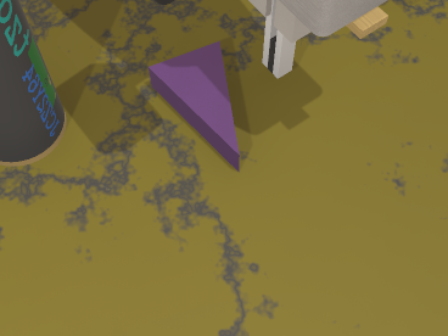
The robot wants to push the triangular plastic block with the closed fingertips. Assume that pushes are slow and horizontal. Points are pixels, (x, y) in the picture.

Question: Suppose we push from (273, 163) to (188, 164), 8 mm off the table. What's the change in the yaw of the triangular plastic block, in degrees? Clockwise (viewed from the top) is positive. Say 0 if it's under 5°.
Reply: 37

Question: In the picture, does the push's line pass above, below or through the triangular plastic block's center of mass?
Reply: Below it

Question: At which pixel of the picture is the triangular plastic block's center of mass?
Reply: (202, 95)

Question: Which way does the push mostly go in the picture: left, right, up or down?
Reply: left
